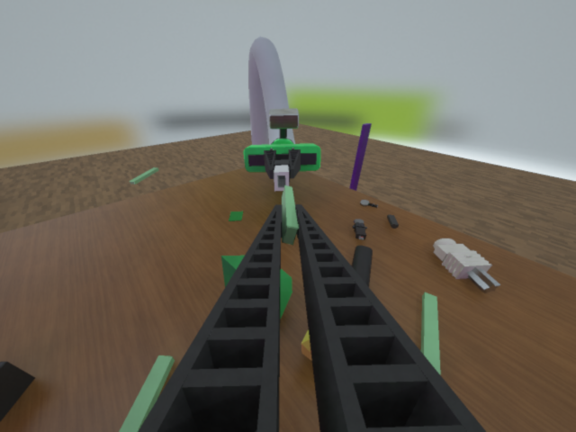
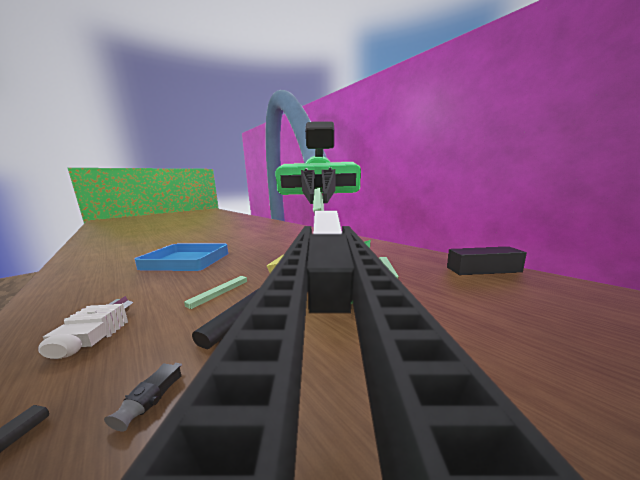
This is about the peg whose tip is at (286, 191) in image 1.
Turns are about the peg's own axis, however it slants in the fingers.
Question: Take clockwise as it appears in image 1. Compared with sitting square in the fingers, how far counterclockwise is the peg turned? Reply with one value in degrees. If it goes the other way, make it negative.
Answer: -15
